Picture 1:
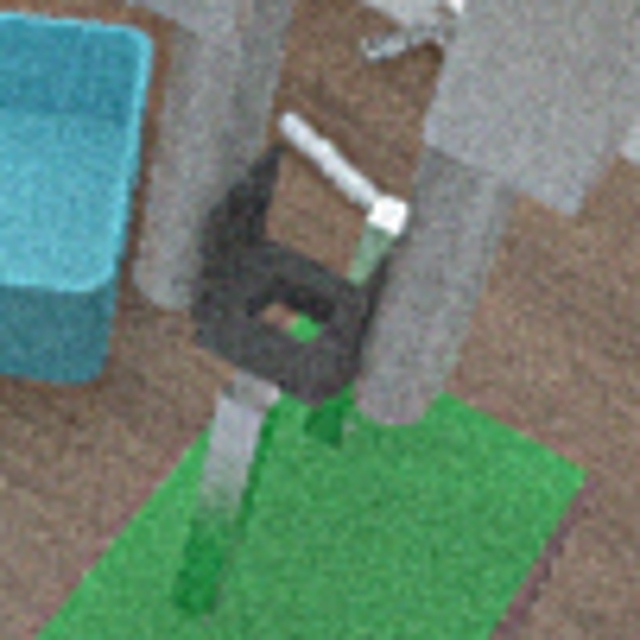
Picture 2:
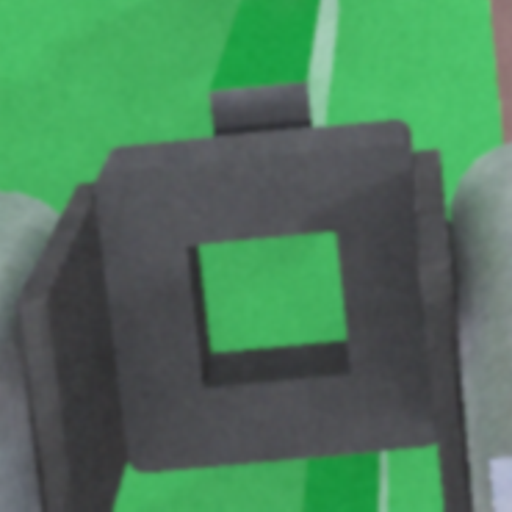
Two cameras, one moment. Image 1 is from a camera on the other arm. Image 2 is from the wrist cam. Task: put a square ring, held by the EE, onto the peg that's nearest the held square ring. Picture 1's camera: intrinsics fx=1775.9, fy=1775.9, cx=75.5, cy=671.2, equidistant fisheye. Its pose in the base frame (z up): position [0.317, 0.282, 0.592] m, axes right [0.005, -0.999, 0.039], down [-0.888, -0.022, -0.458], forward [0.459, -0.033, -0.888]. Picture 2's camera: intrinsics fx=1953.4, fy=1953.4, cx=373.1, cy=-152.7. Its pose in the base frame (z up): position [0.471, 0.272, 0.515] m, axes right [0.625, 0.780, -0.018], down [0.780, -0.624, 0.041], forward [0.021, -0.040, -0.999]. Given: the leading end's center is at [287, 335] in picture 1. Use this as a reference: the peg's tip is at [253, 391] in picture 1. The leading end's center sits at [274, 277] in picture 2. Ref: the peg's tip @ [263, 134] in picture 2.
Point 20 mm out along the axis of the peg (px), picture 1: [274, 306]
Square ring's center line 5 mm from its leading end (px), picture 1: [292, 314]
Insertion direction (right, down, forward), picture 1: [-0.09, 0.53, 0.85]
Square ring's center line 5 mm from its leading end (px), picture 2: [270, 301]
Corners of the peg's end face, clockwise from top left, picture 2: [208, 91], [307, 81], [318, 178], [219, 187]
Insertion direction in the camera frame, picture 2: [0.01, -0.13, 0.99]
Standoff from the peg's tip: 5 mm
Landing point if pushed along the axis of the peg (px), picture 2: [277, 256]
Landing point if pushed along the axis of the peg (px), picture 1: [282, 355]
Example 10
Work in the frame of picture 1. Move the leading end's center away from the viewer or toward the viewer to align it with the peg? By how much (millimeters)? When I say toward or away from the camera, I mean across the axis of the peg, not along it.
Toward, 9 mm
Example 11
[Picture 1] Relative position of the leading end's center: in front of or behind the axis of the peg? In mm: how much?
Behind, 9 mm
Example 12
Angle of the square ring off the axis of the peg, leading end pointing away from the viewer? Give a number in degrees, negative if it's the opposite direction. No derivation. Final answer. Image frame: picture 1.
0
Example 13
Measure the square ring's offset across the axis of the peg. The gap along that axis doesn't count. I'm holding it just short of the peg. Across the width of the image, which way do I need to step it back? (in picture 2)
To the left.
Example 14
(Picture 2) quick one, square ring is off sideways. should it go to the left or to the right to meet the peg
to the left
